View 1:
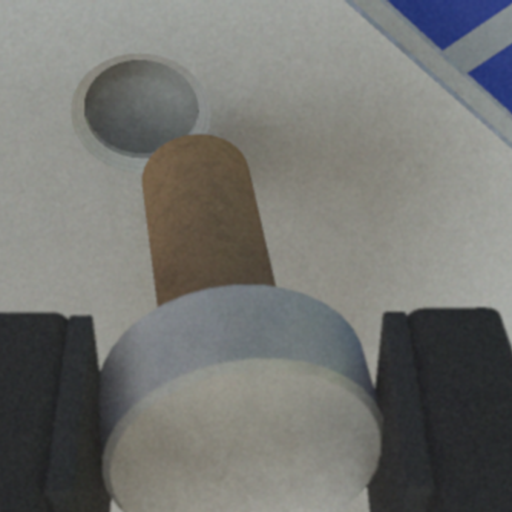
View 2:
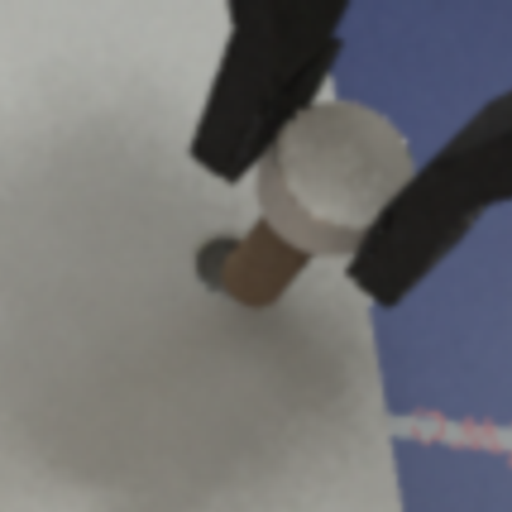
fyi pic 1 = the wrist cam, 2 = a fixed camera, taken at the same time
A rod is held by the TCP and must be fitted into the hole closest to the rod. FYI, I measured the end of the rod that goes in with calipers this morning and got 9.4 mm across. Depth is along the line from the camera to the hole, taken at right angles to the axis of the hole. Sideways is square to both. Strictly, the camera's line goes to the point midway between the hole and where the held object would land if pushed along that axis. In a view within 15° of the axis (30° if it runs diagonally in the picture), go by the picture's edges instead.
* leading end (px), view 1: x=195, y=179
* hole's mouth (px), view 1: x=141, y=115
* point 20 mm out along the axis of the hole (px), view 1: x=135, y=262
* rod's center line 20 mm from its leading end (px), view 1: x=224, y=338
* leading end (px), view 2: x=253, y=277
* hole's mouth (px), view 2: x=231, y=263
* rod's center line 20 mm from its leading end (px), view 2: x=309, y=209
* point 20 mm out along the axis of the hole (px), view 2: x=276, y=186
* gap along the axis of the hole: 5 mm
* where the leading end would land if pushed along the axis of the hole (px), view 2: x=241, y=297
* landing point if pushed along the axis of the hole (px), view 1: x=195, y=145
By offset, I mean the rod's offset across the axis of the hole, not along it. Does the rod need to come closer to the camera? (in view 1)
Yes.
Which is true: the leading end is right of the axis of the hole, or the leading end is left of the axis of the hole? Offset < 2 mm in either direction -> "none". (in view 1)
right
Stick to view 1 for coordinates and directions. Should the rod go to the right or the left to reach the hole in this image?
The left
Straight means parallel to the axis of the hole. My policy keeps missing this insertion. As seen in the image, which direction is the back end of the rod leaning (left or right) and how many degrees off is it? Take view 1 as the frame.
Right, 5 degrees
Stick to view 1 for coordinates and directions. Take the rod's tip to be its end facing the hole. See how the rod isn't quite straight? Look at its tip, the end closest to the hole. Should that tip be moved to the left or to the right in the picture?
Right
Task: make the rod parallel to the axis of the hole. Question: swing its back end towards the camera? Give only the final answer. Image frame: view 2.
no
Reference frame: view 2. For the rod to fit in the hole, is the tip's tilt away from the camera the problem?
Yes
